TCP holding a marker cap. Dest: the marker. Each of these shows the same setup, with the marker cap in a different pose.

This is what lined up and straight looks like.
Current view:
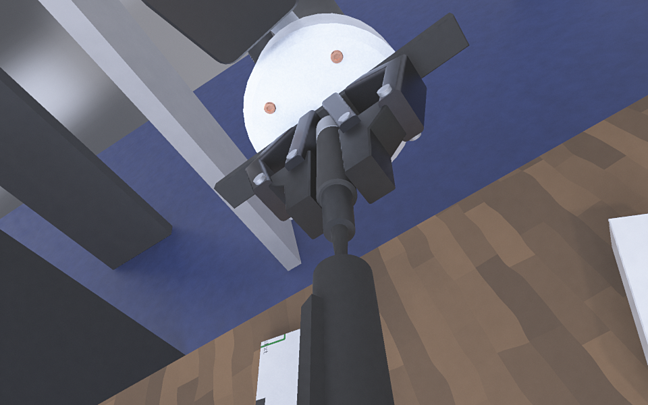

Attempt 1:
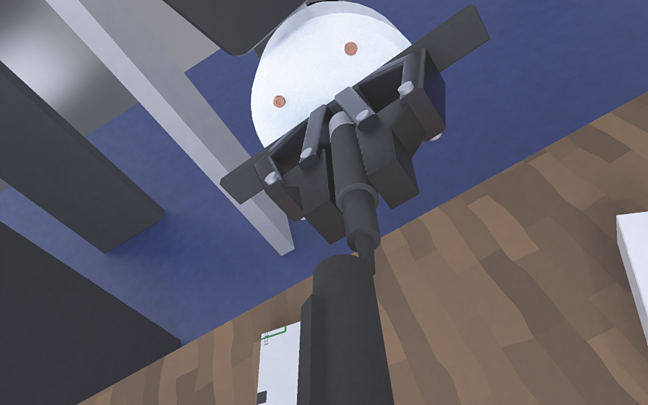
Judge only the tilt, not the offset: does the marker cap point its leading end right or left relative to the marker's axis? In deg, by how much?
0 degrees

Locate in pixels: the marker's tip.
[369, 272]

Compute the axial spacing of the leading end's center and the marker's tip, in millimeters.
0.4 mm

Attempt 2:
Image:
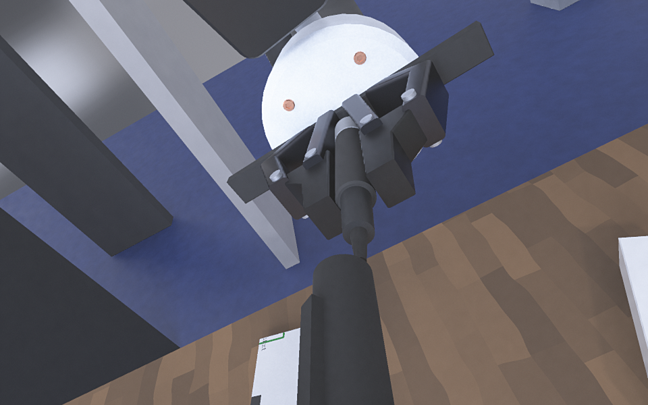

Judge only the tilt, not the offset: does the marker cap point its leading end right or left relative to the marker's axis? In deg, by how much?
left, 2 degrees

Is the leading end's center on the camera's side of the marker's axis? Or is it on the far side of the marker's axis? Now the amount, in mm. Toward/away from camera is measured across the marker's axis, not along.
camera's side, 0.3 mm

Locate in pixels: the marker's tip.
[360, 261]

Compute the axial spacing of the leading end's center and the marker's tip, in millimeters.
4.9 mm

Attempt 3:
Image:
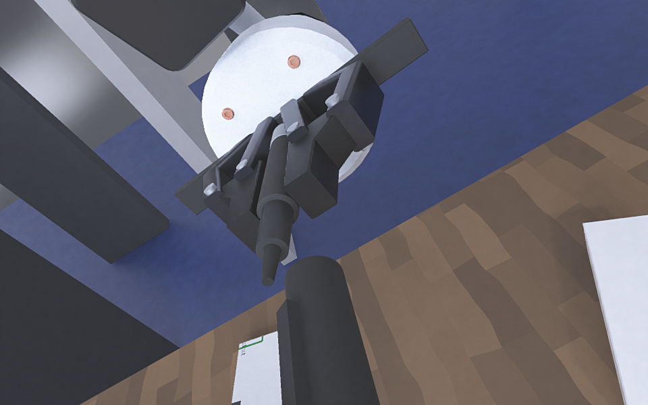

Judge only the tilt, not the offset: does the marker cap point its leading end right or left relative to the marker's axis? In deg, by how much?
left, 7 degrees

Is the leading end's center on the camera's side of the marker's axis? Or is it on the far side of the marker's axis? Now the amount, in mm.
camera's side, 3.0 mm

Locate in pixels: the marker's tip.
[267, 282]

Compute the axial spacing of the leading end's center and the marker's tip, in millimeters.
1.0 mm

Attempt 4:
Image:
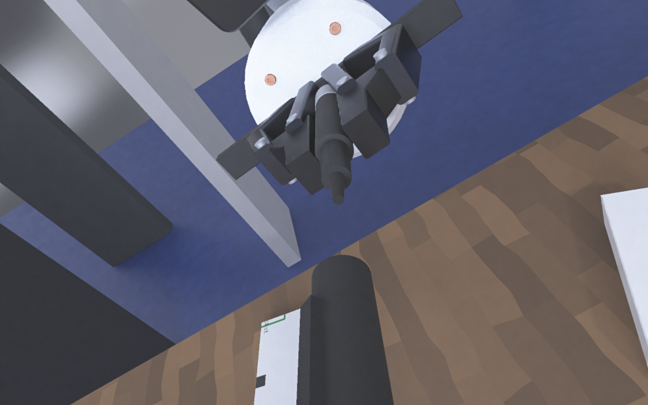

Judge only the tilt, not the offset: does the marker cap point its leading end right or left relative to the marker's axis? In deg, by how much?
0 degrees

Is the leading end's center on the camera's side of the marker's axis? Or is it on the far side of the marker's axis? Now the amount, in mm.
far side, 8.6 mm

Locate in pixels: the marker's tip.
[338, 200]

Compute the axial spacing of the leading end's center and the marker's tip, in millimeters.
17.6 mm

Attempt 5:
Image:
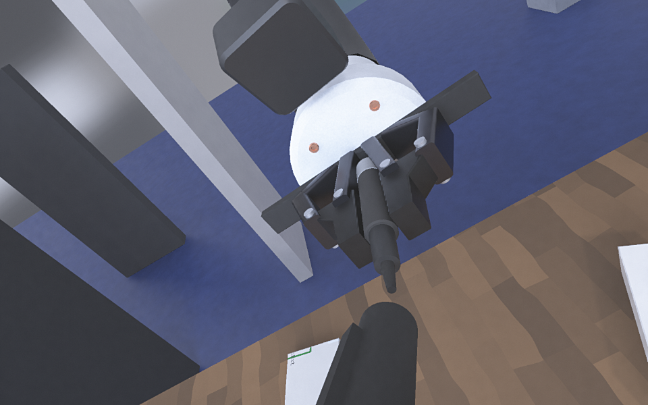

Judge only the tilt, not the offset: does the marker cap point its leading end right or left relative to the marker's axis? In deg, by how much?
right, 9 degrees

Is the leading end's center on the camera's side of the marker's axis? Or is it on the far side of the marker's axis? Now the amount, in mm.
camera's side, 9.4 mm

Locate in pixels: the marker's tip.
[391, 289]

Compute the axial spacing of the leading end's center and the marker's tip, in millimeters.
21.7 mm

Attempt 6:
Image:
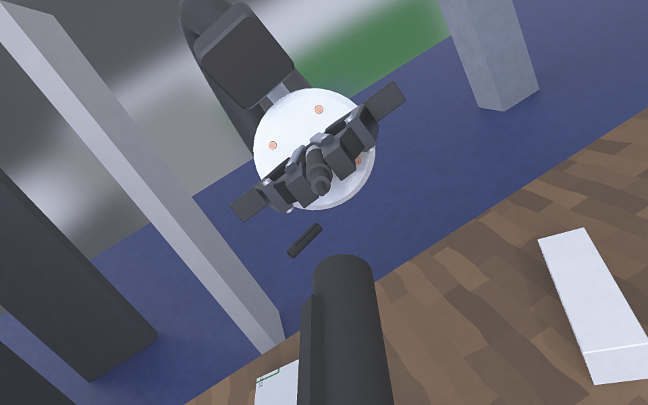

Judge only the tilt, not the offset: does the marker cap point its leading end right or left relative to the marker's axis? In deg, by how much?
right, 4 degrees

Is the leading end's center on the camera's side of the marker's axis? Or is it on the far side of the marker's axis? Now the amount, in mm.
camera's side, 0.4 mm

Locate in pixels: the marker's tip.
[321, 193]

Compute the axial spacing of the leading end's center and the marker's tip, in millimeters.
68.0 mm

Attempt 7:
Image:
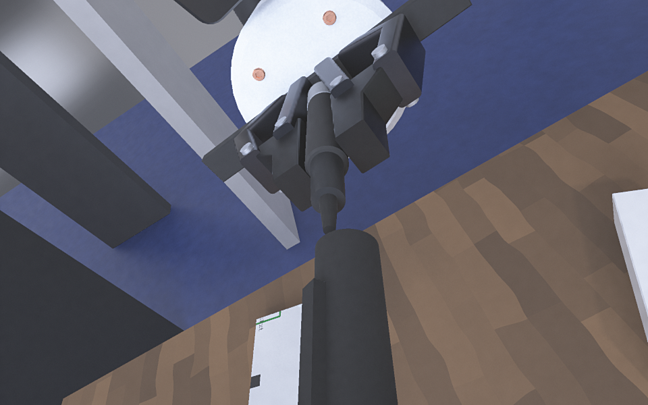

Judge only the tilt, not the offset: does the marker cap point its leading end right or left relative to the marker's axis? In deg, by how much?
right, 1 degree

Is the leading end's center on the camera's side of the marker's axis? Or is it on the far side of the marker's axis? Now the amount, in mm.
far side, 1.4 mm

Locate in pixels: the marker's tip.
[329, 230]

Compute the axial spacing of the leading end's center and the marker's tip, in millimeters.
4.3 mm
